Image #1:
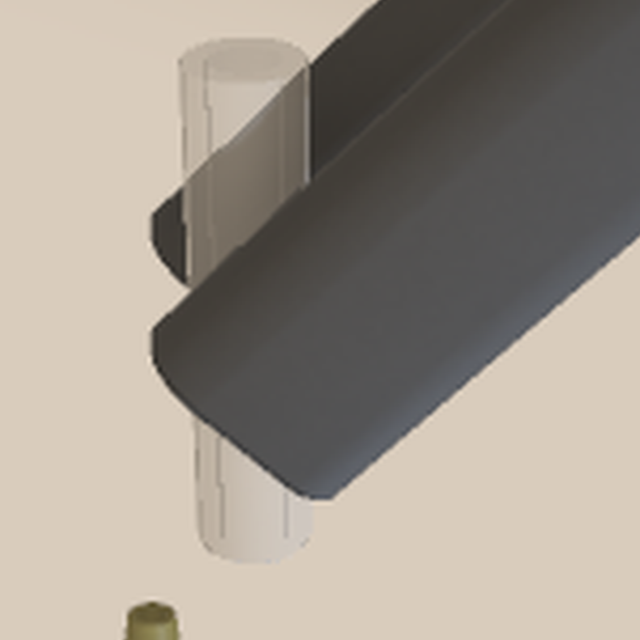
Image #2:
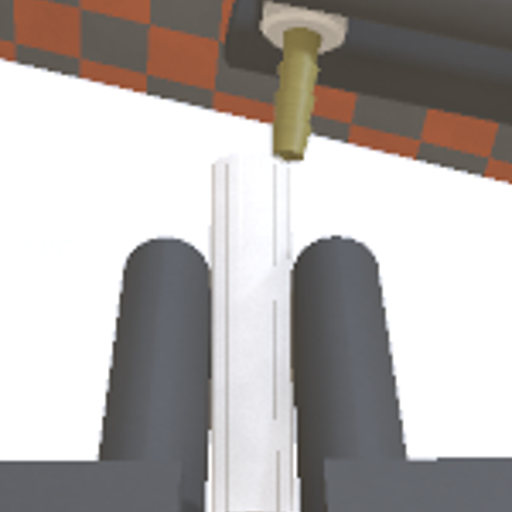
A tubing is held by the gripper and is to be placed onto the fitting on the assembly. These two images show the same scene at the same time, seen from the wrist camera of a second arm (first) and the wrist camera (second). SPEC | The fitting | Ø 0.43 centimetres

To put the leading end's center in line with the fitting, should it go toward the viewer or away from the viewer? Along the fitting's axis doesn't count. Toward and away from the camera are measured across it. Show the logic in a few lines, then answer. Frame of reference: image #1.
Image #1: leading end at (254, 534), fitting at (152, 614)
Image #2: leading end at (250, 164), fitting at (287, 156)
Let g be the gap along the axis, d the offset away from image #1's camera, and s the offset to the right in image #1
s ≈ 7.0 mm
In image #1 it looks 5.5 mm out along the axis: 0.87 g + 0.49 d - 0.01 s = 5.5
In image #2 it looks -3.6 mm across the axis (right is positive): -1.0 d = -3.6
Solving: g = 4.4 mm, d = 3.6 mm
Answer: Toward

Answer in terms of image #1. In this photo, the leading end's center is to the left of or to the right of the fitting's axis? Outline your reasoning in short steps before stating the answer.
Leading end at (254, 534), fitting at (152, 614)
Gap along the axis ≈ 4.4 mm
Pushed straight on, it lands at (253, 590)
Its miss has a component of 101.0 px to the right
Scale that way ≈ 14.41 px/mm
Offset = 101.0 / 14.41 = 7.0 mm
Answer: Right

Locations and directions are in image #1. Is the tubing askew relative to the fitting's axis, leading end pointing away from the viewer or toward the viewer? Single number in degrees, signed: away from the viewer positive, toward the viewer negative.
7
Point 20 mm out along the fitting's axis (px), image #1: (151, 343)
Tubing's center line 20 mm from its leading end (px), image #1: (248, 276)
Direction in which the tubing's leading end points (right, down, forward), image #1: [0.02, 0.77, 0.64]
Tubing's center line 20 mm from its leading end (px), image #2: (251, 362)
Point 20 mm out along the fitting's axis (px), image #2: (265, 340)
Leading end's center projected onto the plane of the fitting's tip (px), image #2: (255, 124)

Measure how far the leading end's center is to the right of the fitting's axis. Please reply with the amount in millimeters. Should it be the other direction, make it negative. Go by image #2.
-3.6

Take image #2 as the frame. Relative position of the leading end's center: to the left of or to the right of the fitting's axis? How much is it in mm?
3.6 mm left

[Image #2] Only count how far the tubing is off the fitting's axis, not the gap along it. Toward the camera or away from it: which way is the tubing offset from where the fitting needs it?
Toward

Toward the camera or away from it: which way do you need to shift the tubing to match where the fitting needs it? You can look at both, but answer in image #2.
Away
